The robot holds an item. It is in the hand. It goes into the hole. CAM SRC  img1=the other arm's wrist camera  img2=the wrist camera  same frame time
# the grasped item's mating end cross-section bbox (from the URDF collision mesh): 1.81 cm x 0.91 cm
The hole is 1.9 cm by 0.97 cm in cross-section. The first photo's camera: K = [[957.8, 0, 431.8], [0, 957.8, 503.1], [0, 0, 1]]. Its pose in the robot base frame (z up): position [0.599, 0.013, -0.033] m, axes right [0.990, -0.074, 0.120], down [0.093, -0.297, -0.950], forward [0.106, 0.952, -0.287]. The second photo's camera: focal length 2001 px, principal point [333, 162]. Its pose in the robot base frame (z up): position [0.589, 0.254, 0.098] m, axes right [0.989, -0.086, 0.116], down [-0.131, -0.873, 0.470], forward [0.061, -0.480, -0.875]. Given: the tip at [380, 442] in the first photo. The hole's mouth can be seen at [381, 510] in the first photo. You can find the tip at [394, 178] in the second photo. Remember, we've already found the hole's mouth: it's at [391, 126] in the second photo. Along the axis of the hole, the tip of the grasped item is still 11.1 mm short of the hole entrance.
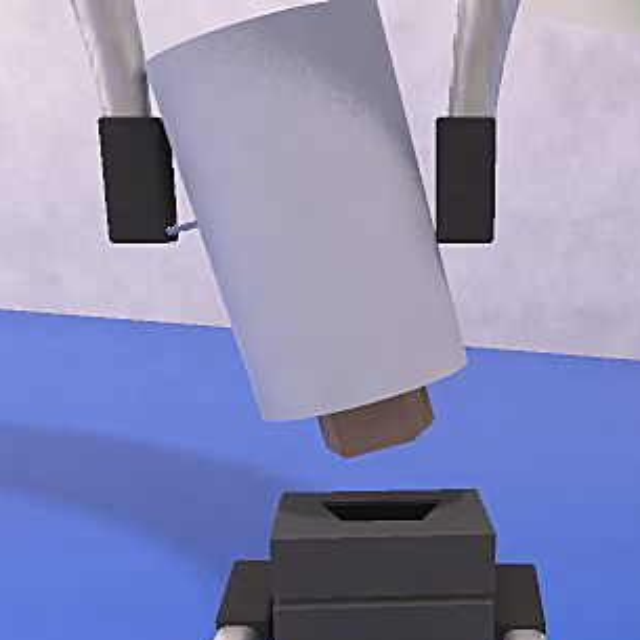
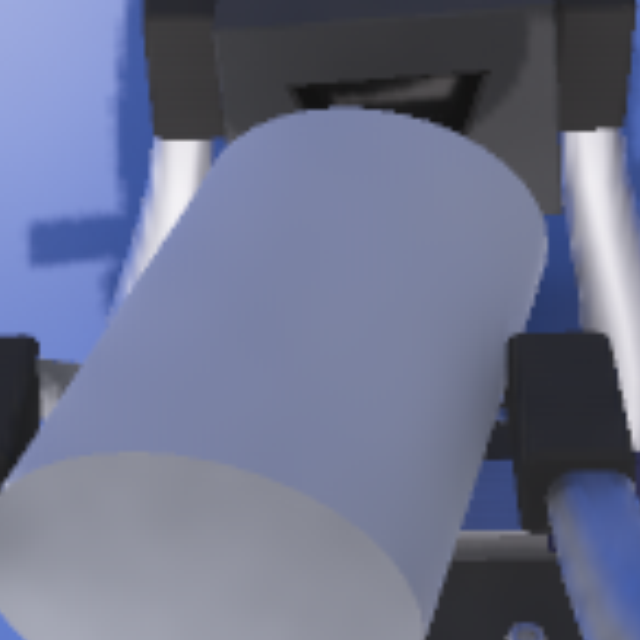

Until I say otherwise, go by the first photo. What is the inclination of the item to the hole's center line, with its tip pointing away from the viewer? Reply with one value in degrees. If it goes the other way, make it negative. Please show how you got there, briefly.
If it were straight, the item would be seen about 77° from end-on
It's seen about 77° from end-on
Its tail end leans 77 - 77 = 0°
=> 0
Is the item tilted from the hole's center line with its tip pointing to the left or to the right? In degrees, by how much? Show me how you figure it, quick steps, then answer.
Tip at [380, 442]
50 mm back along its center line: [283, 110]
If it were straight, that would be at [375, 98]
The difference has a component of 92.4 px to the left
At about 7.1 px/mm, that's 92.4 / 7.1 = 13.0 mm
Its tail end leans asin(13.0 / 50) = 15° that way, so its tip points to the right
=> Right, 15 deg
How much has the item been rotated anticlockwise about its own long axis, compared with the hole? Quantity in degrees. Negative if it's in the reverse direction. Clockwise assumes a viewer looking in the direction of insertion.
-3
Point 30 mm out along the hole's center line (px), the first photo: [378, 320]
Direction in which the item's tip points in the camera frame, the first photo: [0.26, 0.92, 0.31]
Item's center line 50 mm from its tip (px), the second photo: [236, 506]
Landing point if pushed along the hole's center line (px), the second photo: [391, 125]
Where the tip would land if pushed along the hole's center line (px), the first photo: [381, 510]
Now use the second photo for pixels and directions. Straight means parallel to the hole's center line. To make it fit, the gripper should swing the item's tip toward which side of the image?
Left
